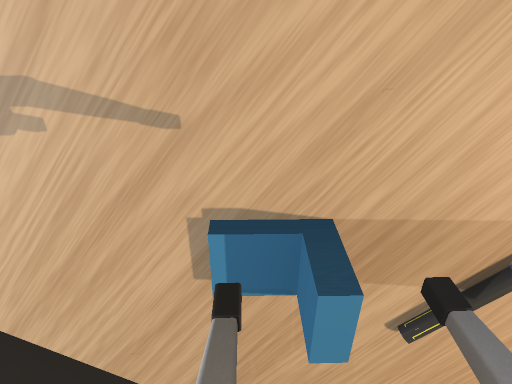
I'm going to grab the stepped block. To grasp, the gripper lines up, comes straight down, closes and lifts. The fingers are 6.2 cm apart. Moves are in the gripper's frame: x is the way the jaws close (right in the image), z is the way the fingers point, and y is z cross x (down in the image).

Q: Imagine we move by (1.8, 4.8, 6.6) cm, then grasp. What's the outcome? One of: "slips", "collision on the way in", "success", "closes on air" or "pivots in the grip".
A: success

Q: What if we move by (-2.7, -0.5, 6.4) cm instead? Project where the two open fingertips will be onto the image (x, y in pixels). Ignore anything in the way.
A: (189, 188) and (311, 186)

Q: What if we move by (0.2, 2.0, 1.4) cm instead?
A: (247, 298) and (398, 294)
